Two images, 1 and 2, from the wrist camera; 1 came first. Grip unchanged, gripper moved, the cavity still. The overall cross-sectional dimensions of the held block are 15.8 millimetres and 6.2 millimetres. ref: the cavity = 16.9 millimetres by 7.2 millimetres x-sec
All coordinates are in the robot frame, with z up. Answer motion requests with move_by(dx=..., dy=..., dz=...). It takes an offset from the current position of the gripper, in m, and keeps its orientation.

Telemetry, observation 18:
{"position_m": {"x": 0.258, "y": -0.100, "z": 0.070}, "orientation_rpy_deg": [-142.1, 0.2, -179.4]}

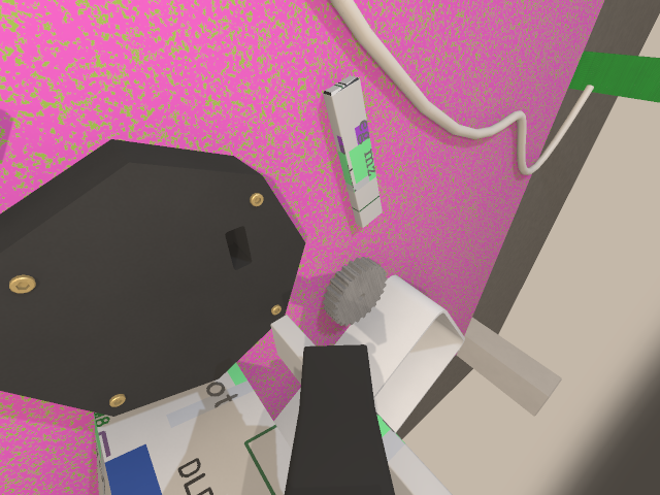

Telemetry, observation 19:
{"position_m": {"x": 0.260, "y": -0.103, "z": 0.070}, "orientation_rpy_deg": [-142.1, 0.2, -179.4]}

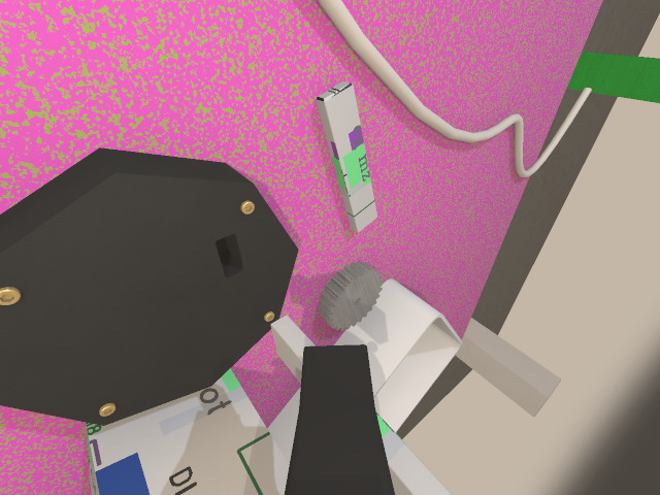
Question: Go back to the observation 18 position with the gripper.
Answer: move_by(dx=-0.002, dy=0.003, dz=0.000)
